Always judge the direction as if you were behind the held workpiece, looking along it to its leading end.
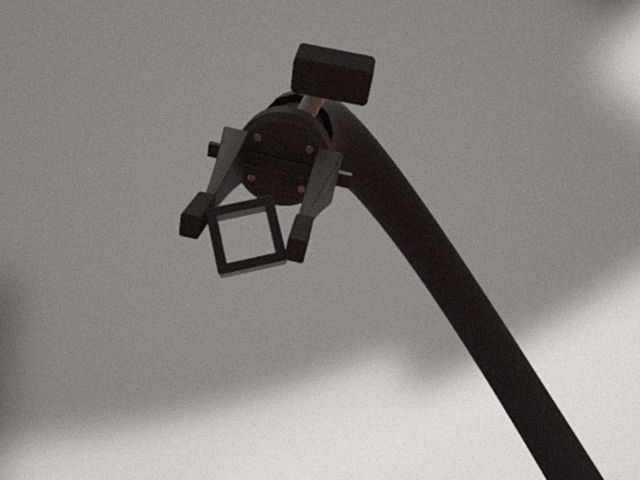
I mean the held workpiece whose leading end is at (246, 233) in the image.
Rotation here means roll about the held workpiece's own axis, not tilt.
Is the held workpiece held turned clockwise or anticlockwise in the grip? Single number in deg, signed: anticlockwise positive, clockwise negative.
-26
